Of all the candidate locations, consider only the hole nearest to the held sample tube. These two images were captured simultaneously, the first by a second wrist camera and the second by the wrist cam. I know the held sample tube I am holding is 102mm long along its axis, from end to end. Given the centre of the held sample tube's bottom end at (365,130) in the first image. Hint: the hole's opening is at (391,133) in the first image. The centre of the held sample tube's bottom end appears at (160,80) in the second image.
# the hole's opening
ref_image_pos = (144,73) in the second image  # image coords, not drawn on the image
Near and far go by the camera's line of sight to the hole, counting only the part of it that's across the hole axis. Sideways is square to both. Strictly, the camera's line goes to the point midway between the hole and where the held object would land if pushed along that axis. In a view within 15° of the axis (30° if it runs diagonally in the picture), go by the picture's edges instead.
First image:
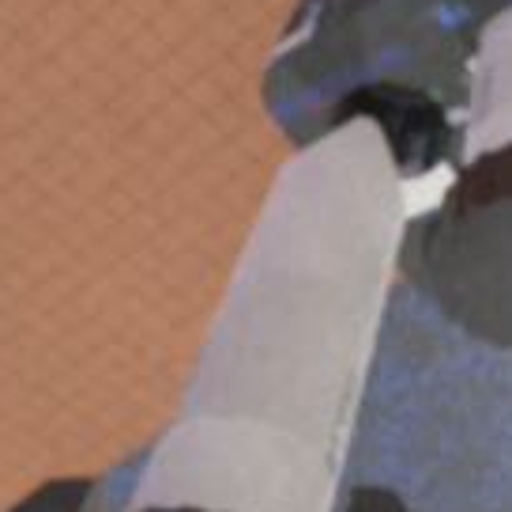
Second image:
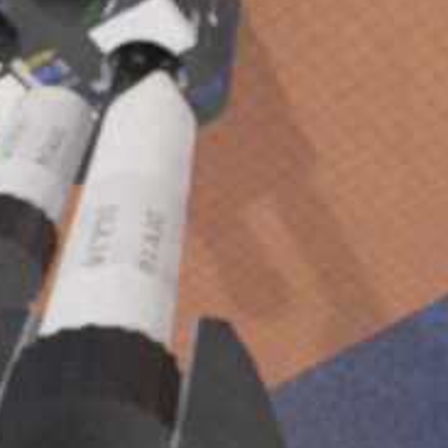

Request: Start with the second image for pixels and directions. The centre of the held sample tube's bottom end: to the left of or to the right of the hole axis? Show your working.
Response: Tip at (160,80), hole at (144,73)
Gap along the axis ≈ 1.4 mm
Pushed straight in, it lands at (161,77)
Its miss has a component of 17.3 px to the right
Scale that way ≈ 3.52 px/mm
Offset = 17.3 / 3.52 = 4.9 mm
Answer: right
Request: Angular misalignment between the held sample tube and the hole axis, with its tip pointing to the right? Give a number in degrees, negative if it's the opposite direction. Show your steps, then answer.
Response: Tip at (160,80)
50 mm back along its center line: (133,208)
If it were straight, that would be at (123,208)
The difference has a component of 9.3 px to the right
At about 4.54 px/mm, that's 9.3 / 4.54 = 2.0 mm
Its rear end leans asin(2.0 / 50) = 2° that way, so its tip points to the left
Answer: -2
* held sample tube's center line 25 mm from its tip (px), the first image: (334,216)
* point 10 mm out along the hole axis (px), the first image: (383,165)
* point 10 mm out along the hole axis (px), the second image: (137,93)
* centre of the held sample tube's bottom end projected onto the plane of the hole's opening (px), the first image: (366,126)
